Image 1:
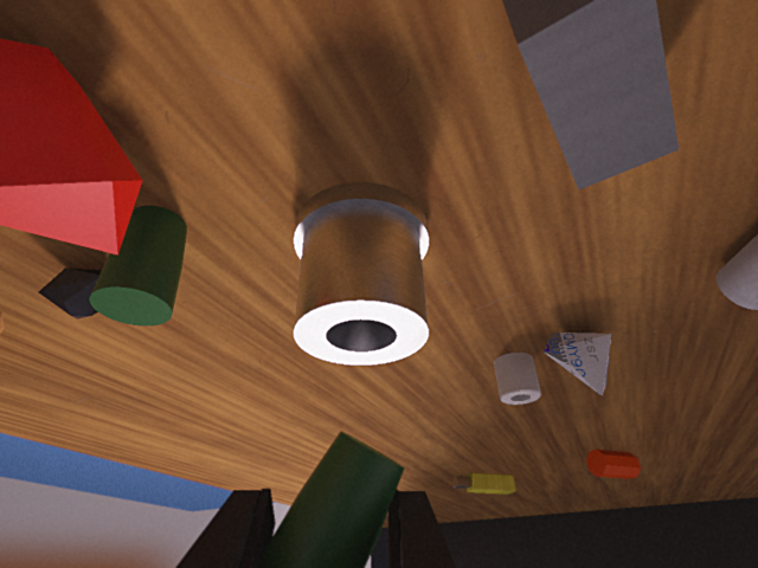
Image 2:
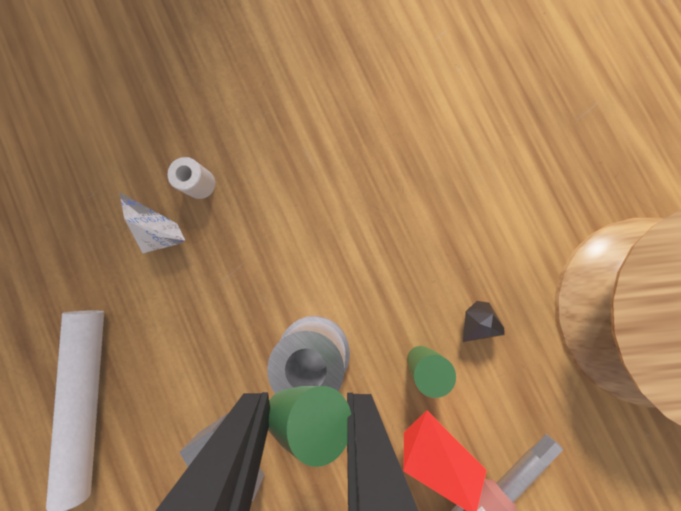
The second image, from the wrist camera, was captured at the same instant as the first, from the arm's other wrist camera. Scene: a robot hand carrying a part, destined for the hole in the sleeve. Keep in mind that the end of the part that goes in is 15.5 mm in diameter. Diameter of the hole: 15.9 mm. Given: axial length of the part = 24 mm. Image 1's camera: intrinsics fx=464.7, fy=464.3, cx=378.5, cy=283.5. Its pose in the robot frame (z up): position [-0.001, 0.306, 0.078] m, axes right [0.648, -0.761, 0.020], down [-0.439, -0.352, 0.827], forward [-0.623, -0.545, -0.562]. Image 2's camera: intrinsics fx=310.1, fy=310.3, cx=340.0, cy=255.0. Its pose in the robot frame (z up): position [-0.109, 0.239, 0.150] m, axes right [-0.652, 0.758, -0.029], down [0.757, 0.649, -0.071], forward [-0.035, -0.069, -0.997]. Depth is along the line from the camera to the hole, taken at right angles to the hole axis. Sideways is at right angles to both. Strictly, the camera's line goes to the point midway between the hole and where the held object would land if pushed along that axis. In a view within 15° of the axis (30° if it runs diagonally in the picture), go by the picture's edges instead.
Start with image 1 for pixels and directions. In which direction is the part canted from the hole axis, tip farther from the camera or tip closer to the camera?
Closer
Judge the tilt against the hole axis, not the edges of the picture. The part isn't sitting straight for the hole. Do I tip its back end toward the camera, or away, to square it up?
Toward
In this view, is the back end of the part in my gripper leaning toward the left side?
Yes
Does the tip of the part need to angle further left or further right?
Further left
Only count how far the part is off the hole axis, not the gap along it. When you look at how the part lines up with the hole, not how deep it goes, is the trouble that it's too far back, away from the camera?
No
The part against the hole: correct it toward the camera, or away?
away
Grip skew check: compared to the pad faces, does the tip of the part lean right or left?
Right
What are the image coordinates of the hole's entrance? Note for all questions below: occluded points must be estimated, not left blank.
(361, 336)
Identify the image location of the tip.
(372, 449)
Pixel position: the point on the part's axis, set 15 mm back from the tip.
(329, 531)
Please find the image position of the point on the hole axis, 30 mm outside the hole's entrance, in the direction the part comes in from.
(361, 483)
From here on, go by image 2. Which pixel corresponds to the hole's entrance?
(305, 369)
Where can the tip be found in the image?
(286, 413)
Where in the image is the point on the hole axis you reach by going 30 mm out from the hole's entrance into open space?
(290, 401)
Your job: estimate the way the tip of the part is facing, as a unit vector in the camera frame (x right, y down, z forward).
[-0.47, 0.31, 0.82]
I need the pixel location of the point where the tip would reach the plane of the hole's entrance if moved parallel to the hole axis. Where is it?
(299, 383)
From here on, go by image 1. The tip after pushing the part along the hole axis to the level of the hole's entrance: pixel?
(370, 325)
